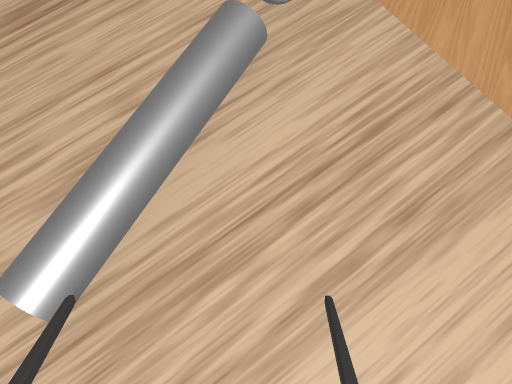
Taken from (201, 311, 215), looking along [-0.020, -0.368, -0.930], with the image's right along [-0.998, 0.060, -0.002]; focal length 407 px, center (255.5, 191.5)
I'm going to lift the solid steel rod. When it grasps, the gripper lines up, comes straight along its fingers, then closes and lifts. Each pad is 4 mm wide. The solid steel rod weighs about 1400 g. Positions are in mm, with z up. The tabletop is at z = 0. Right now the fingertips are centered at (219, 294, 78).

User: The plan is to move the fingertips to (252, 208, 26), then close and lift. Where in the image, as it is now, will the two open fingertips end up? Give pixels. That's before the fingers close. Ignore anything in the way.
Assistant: (68, 146) and (225, 146)

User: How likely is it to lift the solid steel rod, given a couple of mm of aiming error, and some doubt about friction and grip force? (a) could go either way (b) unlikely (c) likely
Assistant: b
